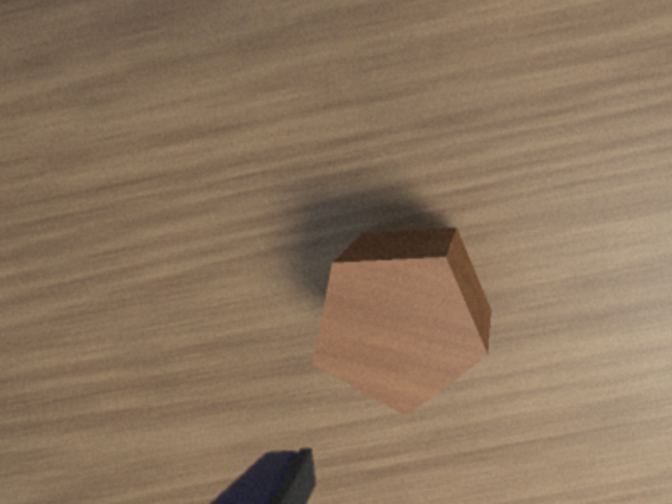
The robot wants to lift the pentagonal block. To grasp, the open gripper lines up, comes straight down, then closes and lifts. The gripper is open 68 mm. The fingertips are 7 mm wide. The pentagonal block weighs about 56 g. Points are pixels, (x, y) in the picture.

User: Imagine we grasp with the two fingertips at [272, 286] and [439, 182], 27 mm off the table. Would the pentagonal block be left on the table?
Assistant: Yes.
